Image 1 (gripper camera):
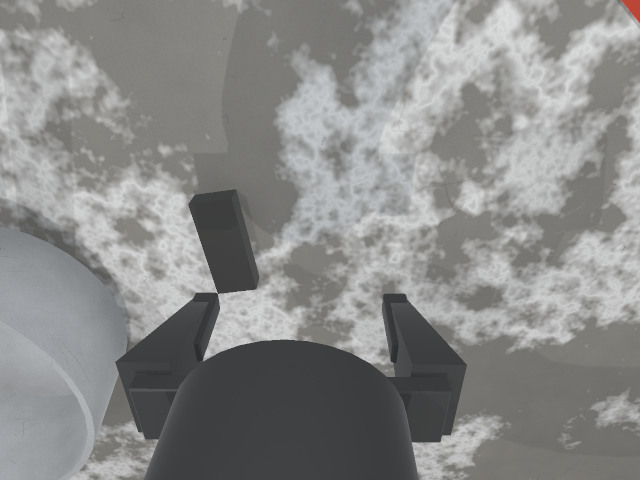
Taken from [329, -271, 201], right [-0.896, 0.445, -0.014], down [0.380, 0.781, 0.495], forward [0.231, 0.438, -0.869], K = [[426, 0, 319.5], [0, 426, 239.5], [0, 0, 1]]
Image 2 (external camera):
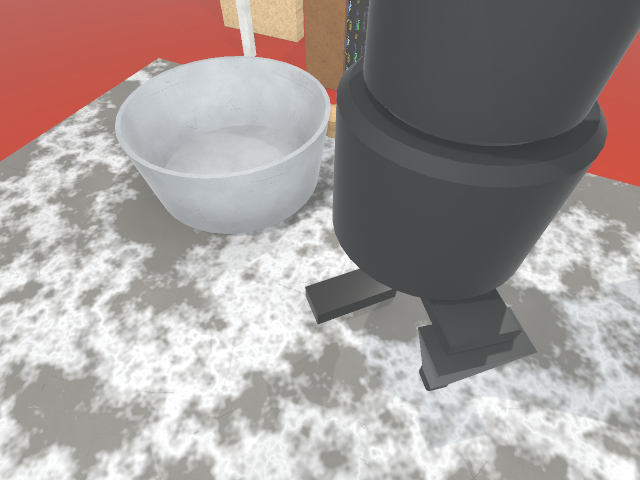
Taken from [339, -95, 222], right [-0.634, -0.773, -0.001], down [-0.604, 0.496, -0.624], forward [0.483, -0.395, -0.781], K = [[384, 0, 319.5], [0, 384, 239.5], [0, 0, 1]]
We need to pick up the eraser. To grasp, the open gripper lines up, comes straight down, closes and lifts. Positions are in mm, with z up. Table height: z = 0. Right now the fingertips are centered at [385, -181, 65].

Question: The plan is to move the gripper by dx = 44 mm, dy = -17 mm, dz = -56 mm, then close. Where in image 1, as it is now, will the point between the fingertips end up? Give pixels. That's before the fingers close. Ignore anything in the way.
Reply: [216, 240]

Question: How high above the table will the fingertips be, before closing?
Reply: 9 mm

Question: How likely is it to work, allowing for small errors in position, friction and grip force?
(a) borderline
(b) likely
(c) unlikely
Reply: a

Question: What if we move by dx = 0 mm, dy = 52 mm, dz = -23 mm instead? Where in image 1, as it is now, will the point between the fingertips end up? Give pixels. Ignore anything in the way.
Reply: [351, 348]

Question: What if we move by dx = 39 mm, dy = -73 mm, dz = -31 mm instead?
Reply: [137, 160]
